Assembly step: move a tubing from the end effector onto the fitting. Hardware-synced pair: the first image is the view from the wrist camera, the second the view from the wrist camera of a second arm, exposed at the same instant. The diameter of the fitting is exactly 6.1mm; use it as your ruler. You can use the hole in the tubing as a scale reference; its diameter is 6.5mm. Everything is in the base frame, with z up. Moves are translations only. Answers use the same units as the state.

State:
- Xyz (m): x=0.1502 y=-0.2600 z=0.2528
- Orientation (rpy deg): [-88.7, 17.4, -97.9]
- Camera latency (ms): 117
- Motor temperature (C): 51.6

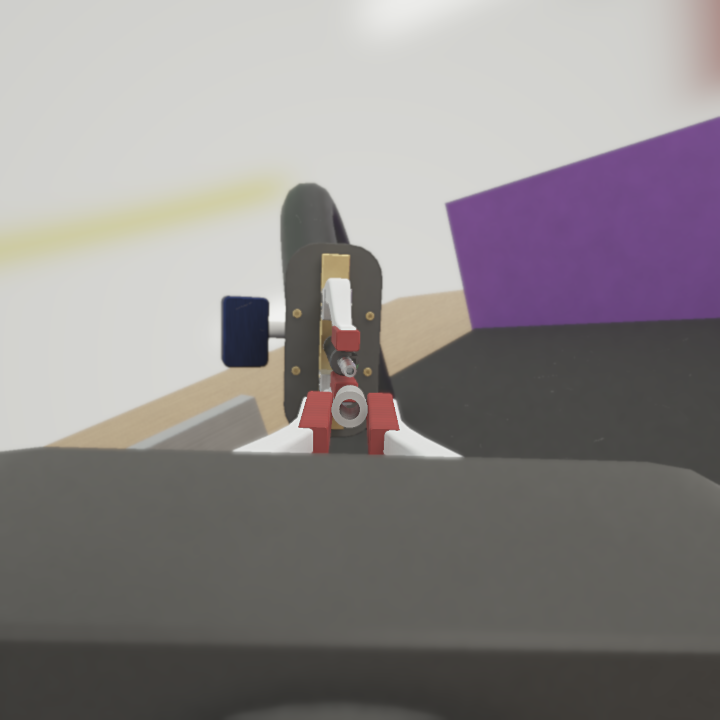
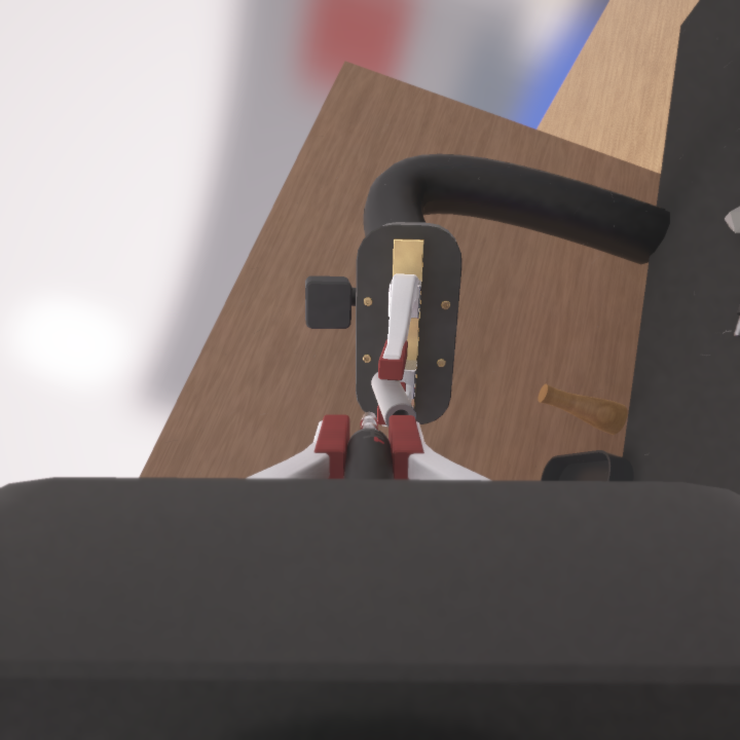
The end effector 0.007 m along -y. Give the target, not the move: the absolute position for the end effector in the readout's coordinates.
x=0.1502 y=-0.2670 z=0.2528
